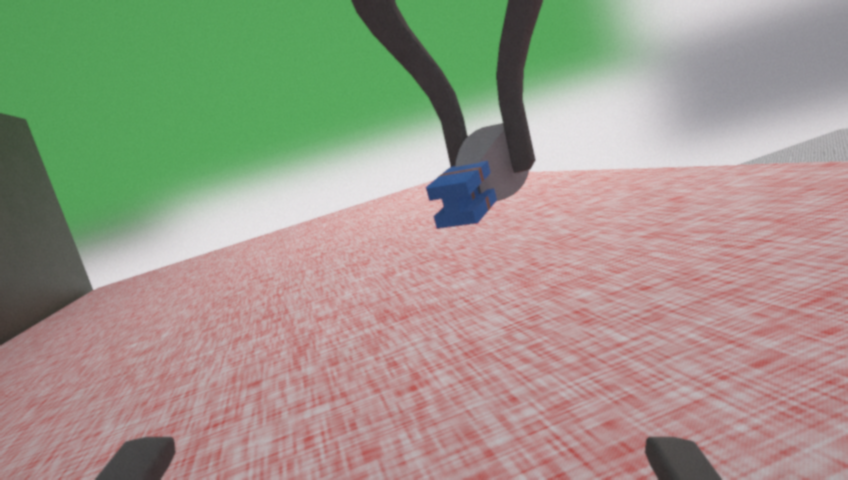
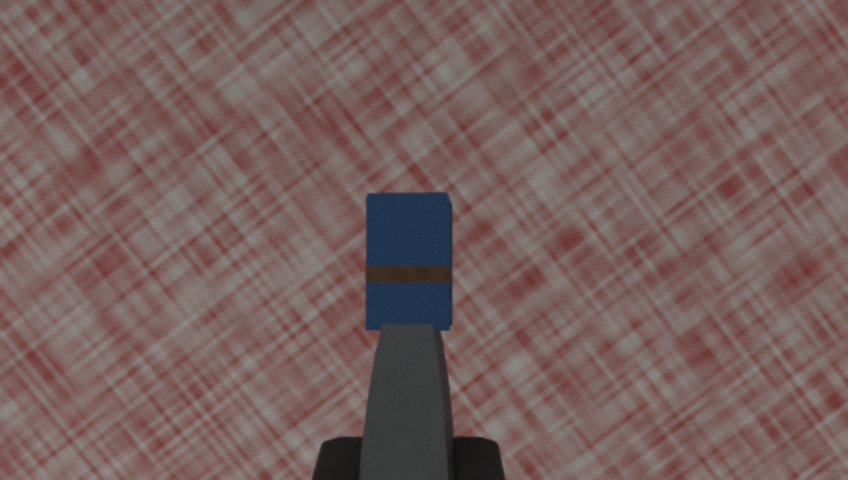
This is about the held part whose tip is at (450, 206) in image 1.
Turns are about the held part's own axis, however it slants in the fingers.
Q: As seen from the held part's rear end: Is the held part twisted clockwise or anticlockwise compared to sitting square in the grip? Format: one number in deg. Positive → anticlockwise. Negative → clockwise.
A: 5

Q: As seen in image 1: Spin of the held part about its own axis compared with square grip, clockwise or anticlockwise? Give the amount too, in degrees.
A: 5° clockwise

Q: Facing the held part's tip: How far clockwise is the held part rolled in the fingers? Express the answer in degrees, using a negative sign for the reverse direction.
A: 5

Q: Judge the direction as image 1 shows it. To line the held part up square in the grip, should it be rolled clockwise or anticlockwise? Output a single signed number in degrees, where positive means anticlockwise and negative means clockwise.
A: 5
